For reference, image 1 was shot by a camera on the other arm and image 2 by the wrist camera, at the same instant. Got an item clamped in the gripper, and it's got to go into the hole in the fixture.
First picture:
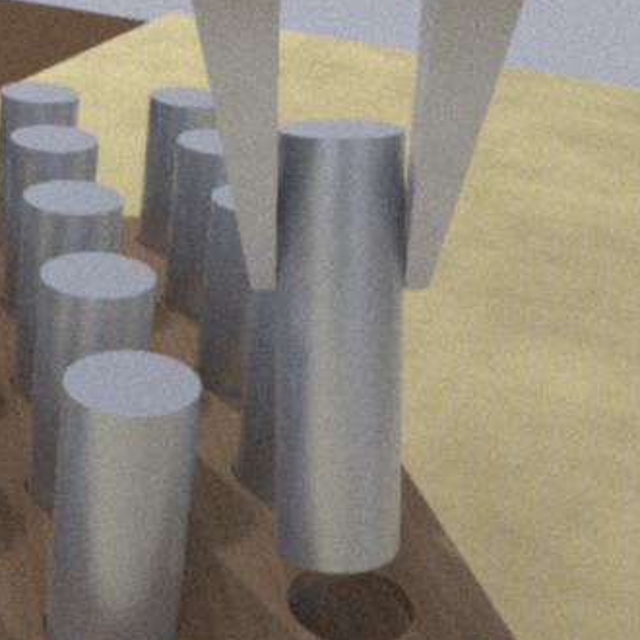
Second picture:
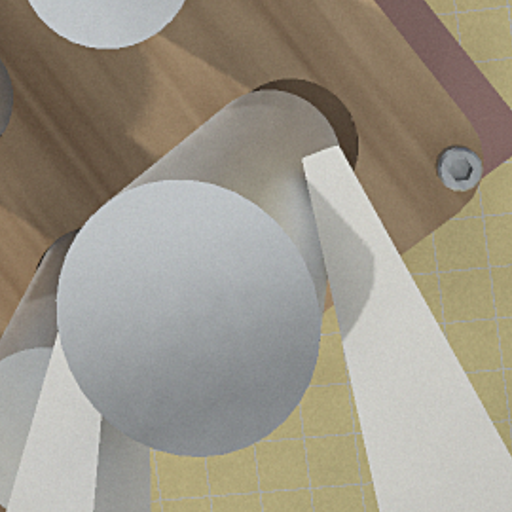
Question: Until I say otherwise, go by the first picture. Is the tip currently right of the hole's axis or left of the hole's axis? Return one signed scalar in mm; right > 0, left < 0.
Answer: -3

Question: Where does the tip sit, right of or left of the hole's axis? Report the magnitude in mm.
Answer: left, 3 mm

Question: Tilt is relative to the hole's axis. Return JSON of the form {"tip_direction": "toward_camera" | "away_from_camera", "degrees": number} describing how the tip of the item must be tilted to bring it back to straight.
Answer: {"tip_direction": "away_from_camera", "degrees": 6.6}

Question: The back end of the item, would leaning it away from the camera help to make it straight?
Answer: No

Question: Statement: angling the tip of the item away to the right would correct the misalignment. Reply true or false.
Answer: false

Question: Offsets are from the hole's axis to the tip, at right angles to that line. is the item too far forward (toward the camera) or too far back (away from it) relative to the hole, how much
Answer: too far back, 1 mm

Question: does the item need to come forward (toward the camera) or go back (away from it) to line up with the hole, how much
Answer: forward, 1 mm
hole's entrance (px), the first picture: (350, 603)
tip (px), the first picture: (336, 542)
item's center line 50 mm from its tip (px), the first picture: (339, 225)
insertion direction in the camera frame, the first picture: [-0.10, 0.96, 0.26]
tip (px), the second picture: (271, 159)
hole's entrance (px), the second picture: (291, 144)
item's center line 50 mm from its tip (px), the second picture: (215, 259)
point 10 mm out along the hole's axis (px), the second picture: (296, 162)
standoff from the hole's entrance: 10 mm
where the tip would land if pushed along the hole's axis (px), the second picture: (267, 143)
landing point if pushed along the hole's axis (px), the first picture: (329, 595)
